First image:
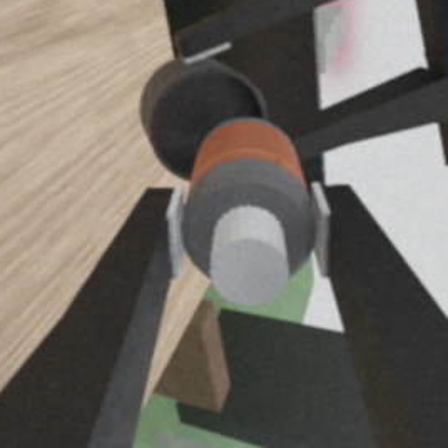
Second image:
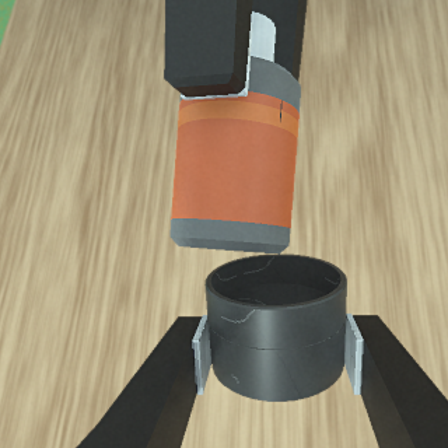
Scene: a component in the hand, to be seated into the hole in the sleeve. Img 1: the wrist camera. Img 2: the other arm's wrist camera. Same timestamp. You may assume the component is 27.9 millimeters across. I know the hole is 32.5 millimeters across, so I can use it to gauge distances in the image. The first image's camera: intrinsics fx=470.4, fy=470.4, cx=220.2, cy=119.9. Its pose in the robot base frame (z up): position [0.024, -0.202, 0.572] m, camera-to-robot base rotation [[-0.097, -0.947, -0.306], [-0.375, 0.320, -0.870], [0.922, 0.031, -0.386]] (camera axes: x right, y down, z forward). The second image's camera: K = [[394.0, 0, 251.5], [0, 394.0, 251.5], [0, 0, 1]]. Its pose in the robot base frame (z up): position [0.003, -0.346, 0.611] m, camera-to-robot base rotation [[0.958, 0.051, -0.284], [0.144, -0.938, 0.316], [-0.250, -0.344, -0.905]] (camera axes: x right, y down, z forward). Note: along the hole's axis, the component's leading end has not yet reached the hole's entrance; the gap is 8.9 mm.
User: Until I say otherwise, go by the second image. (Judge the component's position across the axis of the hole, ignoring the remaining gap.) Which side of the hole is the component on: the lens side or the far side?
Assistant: the lens side
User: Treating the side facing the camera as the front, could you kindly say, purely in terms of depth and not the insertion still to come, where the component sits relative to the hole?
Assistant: In front of it
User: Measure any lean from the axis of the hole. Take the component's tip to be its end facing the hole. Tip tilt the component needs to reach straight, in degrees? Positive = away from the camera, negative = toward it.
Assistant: +18°
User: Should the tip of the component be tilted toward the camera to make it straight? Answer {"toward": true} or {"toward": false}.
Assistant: {"toward": false}
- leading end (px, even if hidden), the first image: [246, 162]
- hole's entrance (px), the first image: [211, 127]
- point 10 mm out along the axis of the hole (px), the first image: [220, 138]
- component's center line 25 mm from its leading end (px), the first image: [247, 203]
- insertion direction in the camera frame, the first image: [-0.28, -0.27, 0.92]
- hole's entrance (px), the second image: [275, 276]
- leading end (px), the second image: [229, 249]
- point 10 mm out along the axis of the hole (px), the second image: [274, 238]
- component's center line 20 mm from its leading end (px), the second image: [235, 165]
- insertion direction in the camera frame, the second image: [0.04, 0.95, 0.32]
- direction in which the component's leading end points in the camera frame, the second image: [-0.08, 1.00, 0.01]
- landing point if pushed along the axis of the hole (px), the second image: [231, 284]
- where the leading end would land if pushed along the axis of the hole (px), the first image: [236, 152]
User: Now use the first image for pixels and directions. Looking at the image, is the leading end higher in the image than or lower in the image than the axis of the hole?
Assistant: lower
